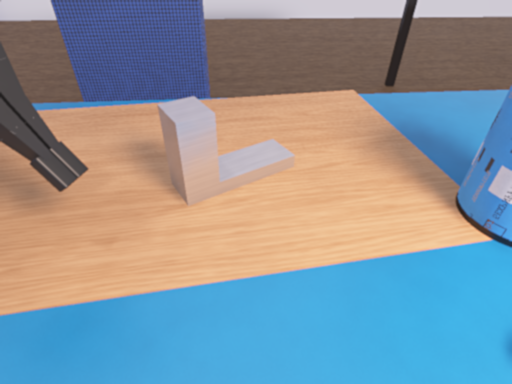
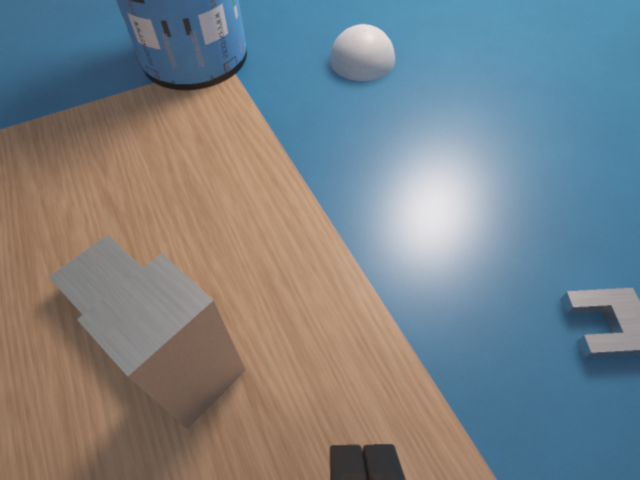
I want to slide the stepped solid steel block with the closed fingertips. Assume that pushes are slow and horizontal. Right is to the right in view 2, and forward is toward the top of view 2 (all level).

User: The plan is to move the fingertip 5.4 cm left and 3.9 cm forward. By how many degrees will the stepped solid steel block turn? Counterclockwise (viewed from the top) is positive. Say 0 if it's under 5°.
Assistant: 0

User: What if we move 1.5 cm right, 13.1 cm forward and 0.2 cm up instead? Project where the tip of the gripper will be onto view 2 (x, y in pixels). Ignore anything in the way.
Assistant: (381, 140)

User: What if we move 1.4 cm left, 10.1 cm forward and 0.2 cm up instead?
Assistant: (317, 190)

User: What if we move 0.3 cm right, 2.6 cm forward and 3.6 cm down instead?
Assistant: (361, 402)

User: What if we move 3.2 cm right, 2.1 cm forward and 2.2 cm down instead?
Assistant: (446, 404)
